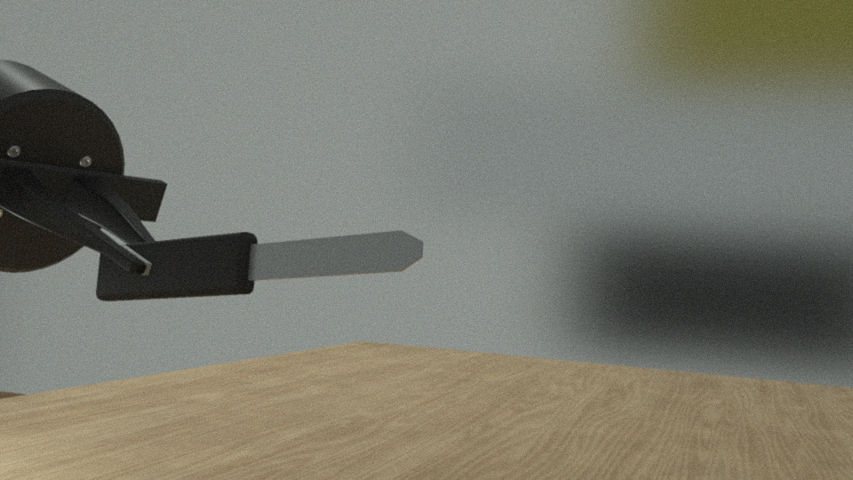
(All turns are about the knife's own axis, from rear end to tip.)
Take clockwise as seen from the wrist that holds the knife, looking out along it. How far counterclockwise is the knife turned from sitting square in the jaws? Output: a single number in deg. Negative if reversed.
+6
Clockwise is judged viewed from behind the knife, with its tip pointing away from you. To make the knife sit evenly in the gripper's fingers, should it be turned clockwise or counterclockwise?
clockwise
